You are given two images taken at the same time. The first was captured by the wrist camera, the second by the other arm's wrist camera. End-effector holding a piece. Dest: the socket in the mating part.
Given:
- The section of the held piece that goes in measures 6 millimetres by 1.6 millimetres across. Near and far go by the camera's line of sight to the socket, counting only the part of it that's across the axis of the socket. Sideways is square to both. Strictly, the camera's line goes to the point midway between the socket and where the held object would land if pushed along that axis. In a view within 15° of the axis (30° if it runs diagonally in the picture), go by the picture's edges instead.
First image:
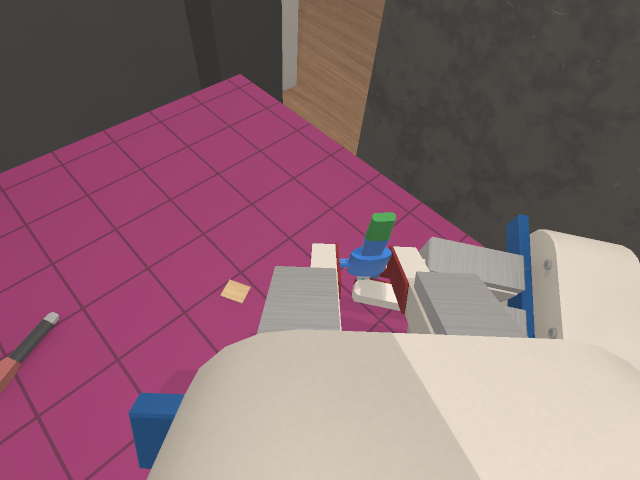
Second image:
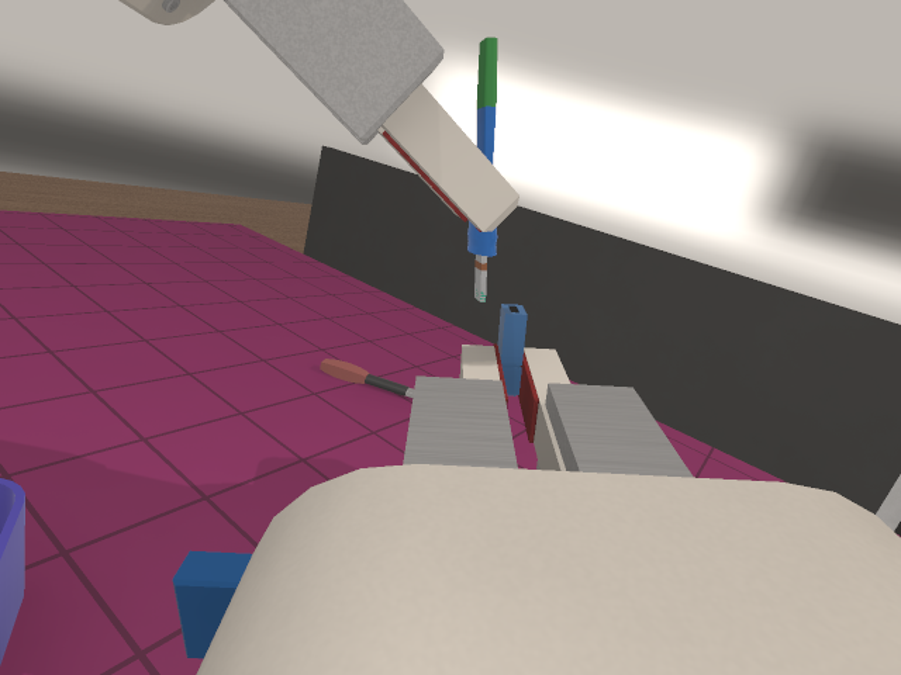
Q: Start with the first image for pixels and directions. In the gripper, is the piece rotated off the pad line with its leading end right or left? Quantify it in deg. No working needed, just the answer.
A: right, 1°
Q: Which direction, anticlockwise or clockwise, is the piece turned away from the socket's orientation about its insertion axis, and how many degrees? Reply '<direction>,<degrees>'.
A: anticlockwise,12
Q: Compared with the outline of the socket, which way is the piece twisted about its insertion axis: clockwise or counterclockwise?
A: It's twisted counterclockwise.
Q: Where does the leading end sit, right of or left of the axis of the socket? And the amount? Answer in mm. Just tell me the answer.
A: left, 1.4 mm
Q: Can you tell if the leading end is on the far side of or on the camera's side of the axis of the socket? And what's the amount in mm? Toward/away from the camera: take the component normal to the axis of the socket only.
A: camera's side, 9.7 mm
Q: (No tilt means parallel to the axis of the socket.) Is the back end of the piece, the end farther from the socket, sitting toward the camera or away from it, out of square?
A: Toward the camera
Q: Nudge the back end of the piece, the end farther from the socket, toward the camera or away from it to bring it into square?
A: Away from it
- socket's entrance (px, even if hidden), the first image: (371, 262)
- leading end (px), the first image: (362, 278)
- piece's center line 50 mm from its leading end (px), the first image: (377, 235)
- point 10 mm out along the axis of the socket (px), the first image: (375, 254)
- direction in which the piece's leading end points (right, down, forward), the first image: [0.00, 0.39, 0.92]
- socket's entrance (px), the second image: (513, 309)
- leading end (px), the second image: (480, 299)
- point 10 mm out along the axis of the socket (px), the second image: (517, 273)
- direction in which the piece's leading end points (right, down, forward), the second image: [-0.02, 0.95, 0.30]
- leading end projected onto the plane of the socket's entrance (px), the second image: (479, 304)
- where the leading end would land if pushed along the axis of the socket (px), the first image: (362, 279)
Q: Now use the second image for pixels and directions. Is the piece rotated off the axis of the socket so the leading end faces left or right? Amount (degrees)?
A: right, 2°
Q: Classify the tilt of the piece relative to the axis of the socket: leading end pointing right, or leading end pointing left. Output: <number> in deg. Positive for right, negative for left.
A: +2
